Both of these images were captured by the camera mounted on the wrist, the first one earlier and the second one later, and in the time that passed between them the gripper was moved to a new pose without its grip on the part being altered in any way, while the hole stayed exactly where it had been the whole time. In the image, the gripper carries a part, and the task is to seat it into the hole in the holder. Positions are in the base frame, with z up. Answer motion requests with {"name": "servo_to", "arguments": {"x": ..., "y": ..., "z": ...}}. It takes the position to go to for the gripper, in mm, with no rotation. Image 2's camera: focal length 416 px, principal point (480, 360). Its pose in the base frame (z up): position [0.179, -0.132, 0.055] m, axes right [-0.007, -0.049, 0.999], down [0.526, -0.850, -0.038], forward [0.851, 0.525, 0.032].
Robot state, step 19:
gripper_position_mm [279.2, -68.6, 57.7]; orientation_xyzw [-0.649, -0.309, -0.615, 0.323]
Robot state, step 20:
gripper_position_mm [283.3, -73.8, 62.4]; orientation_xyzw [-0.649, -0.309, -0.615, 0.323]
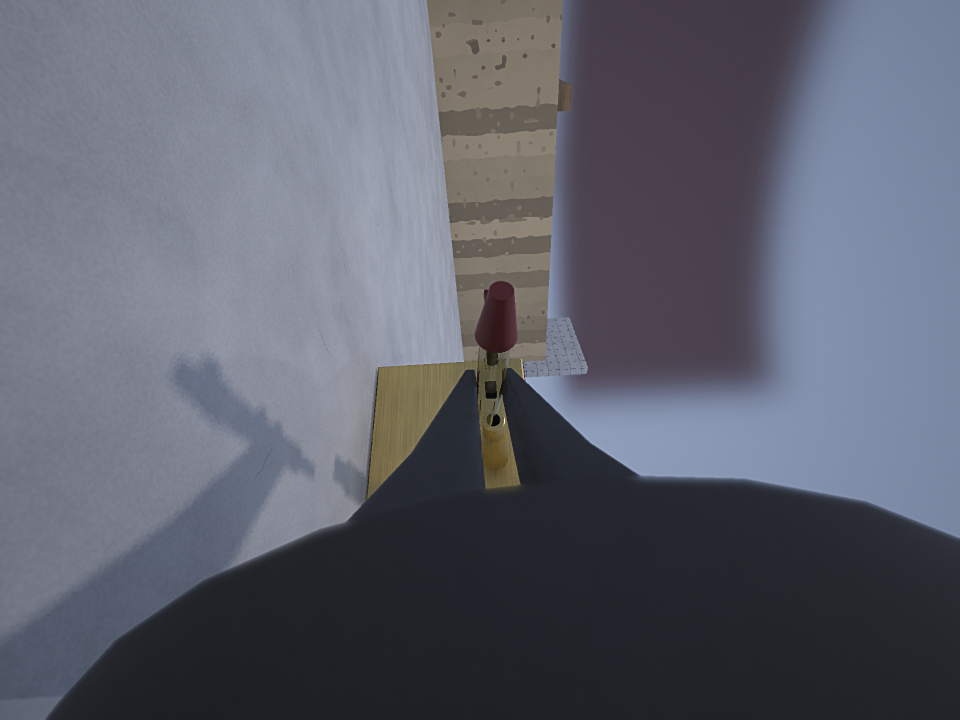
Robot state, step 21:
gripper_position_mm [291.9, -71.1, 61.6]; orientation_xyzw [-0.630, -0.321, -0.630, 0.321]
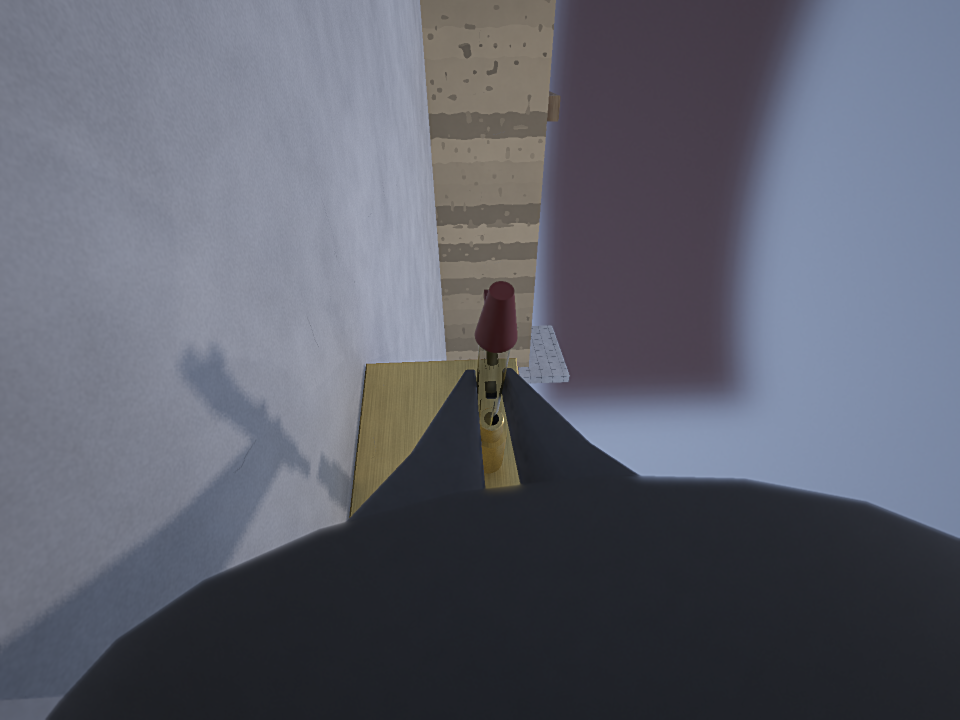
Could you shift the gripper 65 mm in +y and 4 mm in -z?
{"name": "servo_to", "arguments": {"x": 291.9, "y": -6.1, "z": 57.6}}
